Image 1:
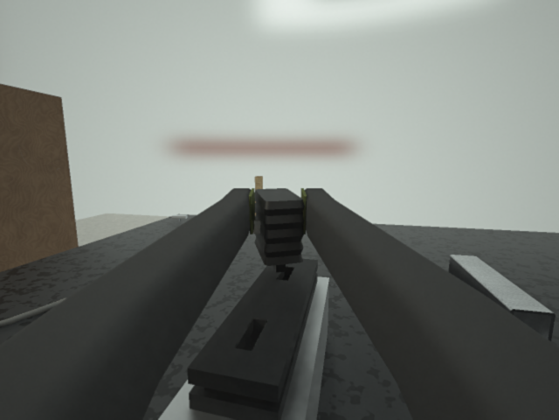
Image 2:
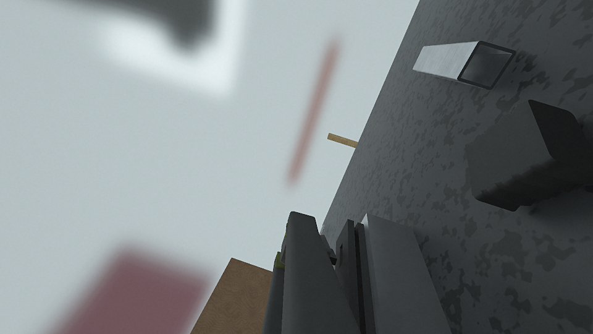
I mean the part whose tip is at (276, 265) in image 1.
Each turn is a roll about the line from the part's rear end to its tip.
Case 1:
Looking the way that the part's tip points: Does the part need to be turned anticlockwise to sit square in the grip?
No
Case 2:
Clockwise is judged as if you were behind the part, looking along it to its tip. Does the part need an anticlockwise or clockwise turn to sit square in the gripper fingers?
Clockwise
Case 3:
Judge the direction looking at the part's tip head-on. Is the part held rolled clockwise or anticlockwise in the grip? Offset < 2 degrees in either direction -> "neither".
Clockwise
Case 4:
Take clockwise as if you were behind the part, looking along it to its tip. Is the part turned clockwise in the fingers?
No
